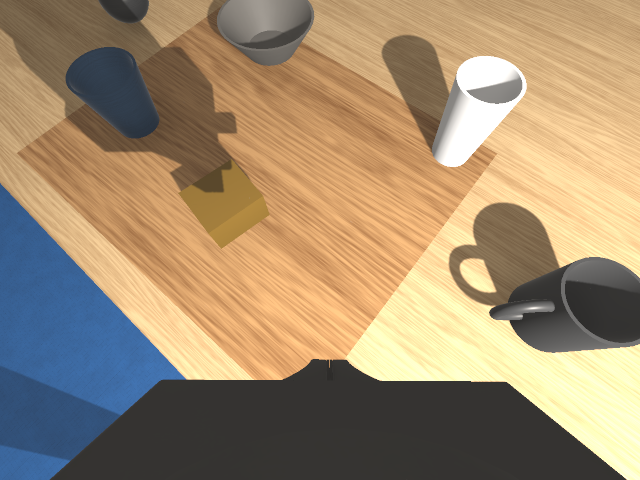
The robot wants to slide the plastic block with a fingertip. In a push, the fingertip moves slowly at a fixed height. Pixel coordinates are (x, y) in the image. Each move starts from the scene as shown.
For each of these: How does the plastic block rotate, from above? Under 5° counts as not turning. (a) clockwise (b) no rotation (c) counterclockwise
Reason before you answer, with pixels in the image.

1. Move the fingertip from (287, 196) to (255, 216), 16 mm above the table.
Center of mass: (226, 204)
Looking along the push, its line passes 28 mm left of the center of mass.
Pushing on the left turns it clockwise.
Answer: a

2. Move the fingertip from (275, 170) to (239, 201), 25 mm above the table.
Center of mass: (226, 204)
Looking along the push, its line passes 10 mm left of the center of mass.
Pushing on the left turns it clockwise.
Answer: a

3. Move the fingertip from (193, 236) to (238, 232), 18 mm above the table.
Center of mass: (226, 204)
Looking along the push, its line passes 33 mm right of the center of mass.
Pushing on the right turns it counterclockwise.
Answer: c
